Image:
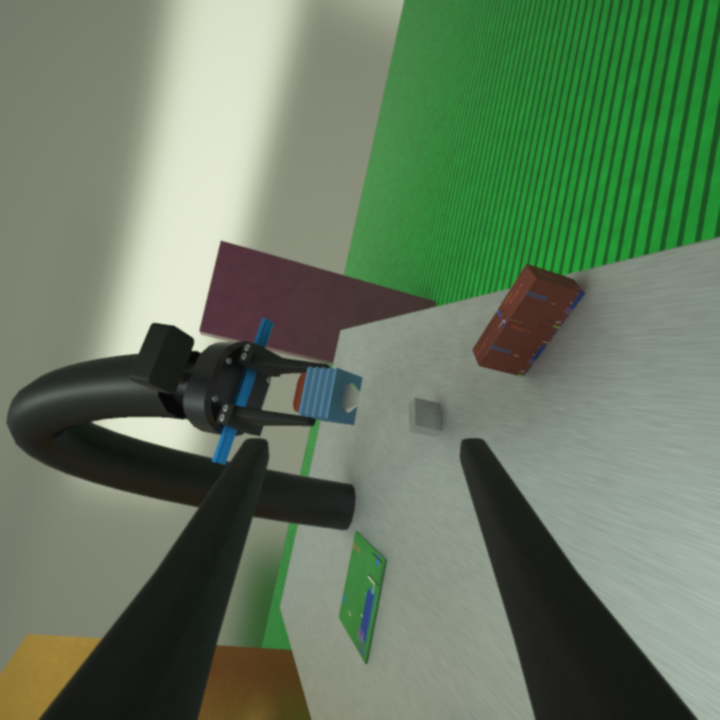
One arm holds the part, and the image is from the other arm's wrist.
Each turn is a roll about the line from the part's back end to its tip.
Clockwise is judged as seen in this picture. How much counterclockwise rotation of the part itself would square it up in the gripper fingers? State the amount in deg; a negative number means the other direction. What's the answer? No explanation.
-8

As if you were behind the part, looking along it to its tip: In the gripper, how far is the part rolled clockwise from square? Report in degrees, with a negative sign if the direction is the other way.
8

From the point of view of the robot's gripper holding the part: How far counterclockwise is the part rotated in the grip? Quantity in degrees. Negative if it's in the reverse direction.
-8
